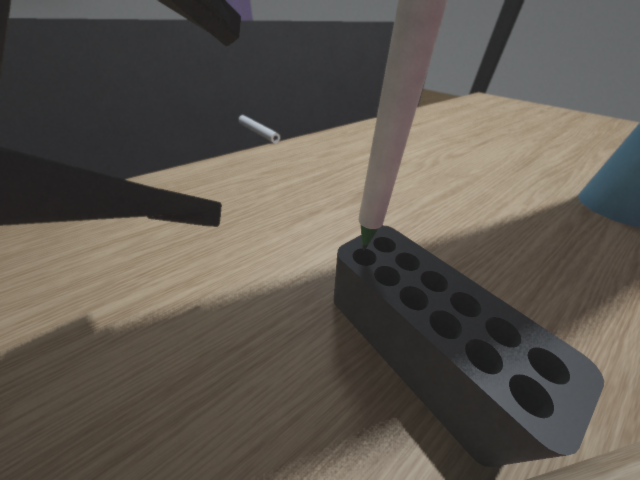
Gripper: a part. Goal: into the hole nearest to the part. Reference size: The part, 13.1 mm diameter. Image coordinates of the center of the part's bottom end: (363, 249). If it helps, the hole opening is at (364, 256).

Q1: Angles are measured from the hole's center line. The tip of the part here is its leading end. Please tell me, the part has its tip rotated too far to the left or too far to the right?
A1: Too far to the left.
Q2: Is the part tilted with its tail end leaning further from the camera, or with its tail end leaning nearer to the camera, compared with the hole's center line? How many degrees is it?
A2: Nearer, 3°
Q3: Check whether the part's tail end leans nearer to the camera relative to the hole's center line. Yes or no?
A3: Yes
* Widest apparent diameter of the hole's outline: 24 px
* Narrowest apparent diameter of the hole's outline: 17 px
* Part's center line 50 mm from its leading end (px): (381, 174)
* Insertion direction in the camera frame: [-0.01, 0.73, 0.68]
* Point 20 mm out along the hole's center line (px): (369, 231)
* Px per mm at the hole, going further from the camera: 1.2
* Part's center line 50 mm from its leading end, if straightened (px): (378, 171)
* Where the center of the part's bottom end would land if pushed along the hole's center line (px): (363, 253)
